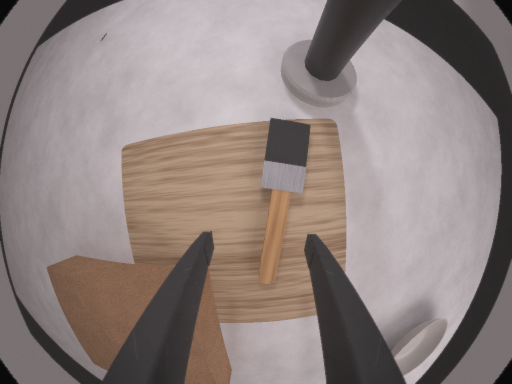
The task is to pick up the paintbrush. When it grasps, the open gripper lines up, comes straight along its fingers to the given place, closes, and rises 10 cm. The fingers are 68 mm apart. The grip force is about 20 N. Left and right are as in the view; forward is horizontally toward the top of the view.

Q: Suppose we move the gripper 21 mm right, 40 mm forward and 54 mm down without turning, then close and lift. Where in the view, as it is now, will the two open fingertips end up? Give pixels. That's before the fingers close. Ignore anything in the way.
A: (246, 185) and (314, 187)

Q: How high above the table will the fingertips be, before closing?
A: 9 mm

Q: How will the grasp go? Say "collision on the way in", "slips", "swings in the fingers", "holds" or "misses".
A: holds

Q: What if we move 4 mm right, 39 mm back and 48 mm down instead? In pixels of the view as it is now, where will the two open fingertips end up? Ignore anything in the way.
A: (229, 262) and (296, 263)

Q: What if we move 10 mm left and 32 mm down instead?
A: (210, 229) and (286, 231)

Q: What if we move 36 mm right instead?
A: (261, 240) and (348, 239)

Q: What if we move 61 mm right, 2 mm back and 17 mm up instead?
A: (300, 249) and (385, 243)

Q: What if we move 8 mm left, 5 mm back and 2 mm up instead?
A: (202, 245) and (294, 248)
